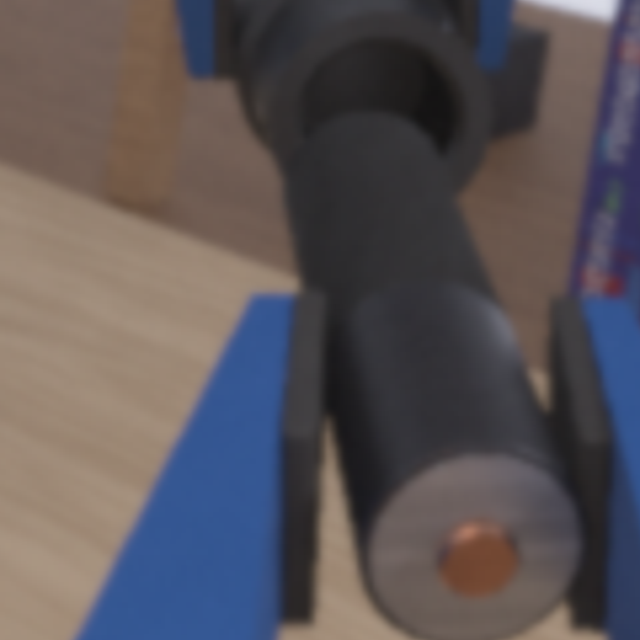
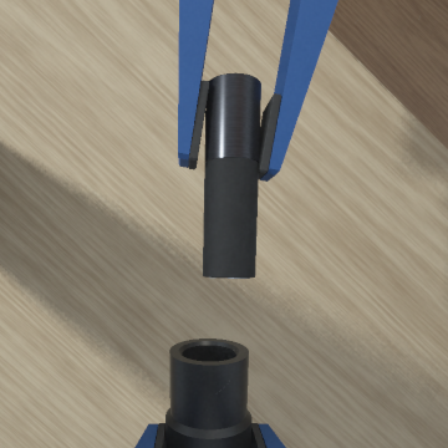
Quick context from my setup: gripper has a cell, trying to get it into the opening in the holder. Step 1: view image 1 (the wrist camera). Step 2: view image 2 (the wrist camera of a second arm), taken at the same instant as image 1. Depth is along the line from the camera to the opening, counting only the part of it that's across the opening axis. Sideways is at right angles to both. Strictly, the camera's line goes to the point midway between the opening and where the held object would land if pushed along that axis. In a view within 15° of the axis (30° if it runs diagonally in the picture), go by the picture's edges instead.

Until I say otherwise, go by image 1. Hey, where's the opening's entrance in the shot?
x=381, y=122
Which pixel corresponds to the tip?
x=363, y=185
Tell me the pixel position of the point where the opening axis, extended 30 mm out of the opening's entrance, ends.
x=440, y=223
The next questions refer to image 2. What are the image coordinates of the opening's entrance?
x=209, y=350
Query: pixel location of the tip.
x=228, y=277
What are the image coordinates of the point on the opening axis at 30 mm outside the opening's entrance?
x=210, y=244
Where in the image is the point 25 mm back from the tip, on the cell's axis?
x=231, y=183
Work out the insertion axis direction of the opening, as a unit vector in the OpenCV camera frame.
[0.00, 0.97, 0.24]
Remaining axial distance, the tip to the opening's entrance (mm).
21.2 mm
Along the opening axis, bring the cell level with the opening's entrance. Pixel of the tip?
x=227, y=351
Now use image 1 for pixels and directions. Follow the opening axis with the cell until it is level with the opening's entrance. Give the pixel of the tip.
x=330, y=118
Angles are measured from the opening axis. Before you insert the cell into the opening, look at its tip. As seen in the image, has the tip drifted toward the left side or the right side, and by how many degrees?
The right side, 4 degrees
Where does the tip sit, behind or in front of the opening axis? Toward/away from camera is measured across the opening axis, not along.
in front
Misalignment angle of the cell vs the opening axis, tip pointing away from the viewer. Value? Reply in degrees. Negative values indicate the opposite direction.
-6
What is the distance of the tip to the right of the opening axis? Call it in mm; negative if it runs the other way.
-4.3
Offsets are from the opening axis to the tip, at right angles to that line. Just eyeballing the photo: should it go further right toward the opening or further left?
It should go further right.
